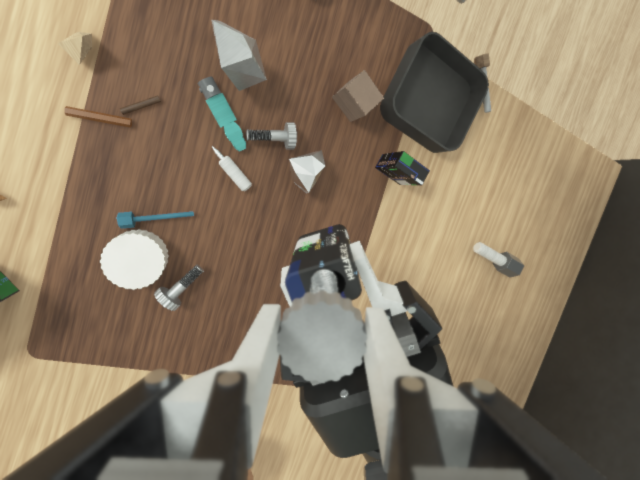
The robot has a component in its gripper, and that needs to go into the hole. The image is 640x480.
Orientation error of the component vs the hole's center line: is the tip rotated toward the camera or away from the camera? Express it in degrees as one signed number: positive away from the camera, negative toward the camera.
0
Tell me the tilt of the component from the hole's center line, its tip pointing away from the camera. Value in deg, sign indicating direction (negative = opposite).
0
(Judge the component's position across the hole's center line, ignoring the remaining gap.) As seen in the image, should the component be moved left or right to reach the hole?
Right
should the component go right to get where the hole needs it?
yes
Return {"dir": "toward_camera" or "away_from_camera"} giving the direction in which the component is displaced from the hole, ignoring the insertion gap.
{"dir": "toward_camera"}
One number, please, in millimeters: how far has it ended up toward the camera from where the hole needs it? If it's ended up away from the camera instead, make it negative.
+3.0 mm
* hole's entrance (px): [331, 283]
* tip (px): [323, 281]
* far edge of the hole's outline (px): [331, 296]
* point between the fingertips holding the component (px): [322, 329]
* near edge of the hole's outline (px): [331, 270]
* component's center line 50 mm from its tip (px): [321, 342]
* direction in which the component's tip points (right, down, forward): [0.00, -0.26, 0.96]
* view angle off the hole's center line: 23°
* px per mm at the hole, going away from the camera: 2.0
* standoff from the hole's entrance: 4.1 mm
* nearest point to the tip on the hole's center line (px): [331, 287]
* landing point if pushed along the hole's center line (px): [324, 277]
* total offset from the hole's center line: 4.6 mm
